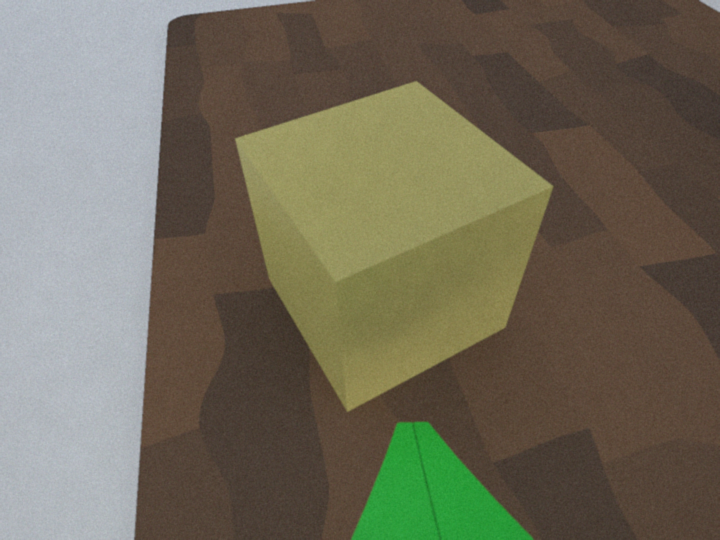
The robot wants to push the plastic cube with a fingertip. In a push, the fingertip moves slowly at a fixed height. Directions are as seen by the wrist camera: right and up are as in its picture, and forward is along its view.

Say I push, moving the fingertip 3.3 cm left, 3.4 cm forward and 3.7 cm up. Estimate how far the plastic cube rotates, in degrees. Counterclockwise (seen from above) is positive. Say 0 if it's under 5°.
-26
